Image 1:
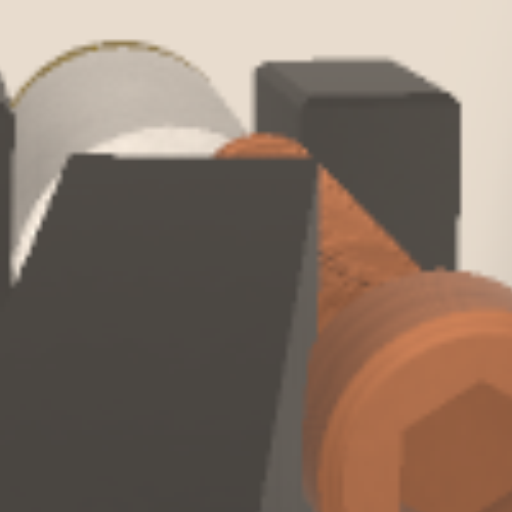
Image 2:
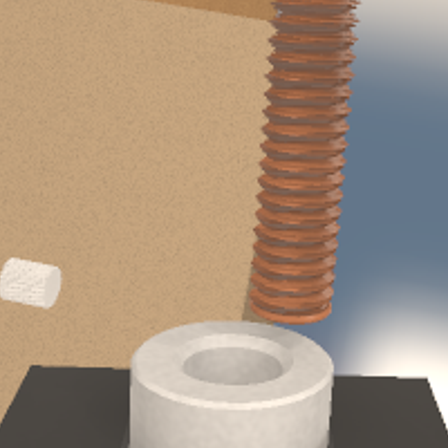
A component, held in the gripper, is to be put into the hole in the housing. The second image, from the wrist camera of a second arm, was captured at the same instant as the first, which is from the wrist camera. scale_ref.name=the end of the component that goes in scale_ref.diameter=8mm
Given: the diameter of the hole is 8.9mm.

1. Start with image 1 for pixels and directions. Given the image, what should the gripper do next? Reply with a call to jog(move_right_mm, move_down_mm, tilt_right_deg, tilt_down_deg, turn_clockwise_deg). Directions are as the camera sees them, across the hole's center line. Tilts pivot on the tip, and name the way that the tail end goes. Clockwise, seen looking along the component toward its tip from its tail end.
jog(-5.2, 5.0, -1, 0, 0)
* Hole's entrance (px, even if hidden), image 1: (166, 272)
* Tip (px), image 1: (257, 195)
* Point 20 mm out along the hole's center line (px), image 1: (204, 360)
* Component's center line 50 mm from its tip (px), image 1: (447, 432)
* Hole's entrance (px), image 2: (233, 358)
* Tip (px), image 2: (290, 309)
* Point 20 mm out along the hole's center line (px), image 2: (244, 139)
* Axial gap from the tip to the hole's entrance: 2.8 mm
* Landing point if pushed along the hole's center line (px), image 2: (288, 336)
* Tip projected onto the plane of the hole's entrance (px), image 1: (250, 186)
